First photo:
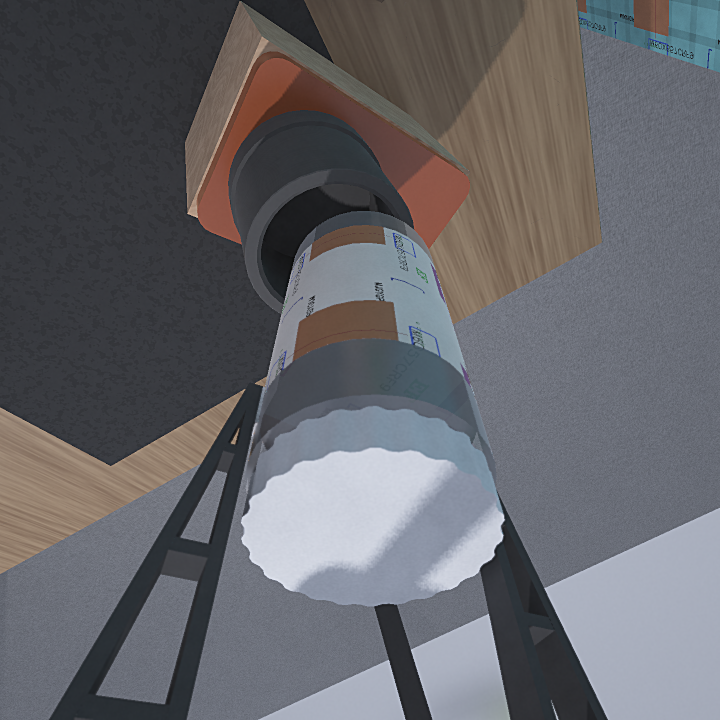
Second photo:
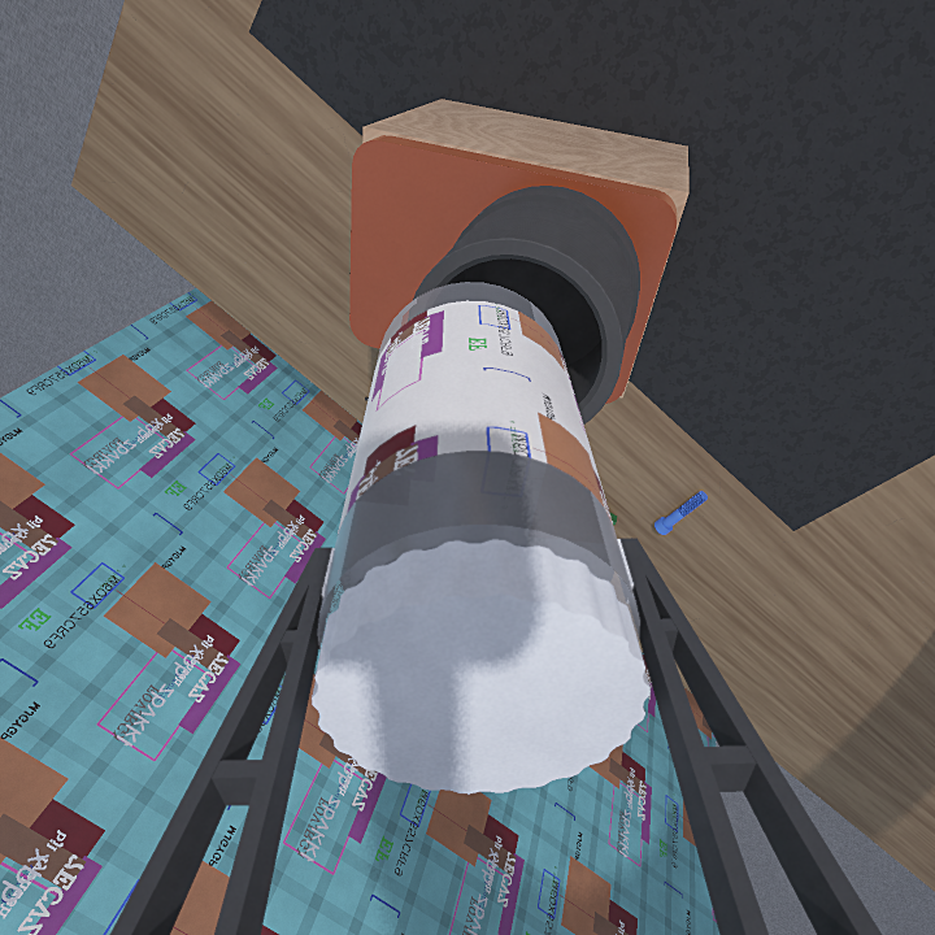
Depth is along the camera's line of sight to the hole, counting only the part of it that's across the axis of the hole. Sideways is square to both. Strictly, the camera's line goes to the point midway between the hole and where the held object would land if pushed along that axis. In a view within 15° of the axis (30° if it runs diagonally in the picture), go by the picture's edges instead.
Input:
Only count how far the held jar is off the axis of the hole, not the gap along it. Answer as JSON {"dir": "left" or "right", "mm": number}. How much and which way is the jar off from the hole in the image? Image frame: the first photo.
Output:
{"dir": "right", "mm": 8}
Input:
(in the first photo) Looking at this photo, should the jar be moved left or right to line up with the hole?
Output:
It should be moved left.
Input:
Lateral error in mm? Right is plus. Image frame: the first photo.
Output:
8 mm
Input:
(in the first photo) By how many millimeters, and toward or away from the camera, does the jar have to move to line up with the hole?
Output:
7 mm toward the camera.
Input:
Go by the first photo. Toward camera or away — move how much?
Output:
7 mm toward the camera.
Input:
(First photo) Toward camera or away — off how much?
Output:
7 mm away from the camera.
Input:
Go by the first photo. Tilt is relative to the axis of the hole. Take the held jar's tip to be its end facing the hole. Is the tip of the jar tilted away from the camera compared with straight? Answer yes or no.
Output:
yes
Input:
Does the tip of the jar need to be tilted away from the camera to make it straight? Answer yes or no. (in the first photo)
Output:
no
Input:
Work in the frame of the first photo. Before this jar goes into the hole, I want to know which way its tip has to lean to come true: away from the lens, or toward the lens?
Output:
Toward the lens
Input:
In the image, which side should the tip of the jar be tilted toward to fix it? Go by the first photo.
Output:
Left
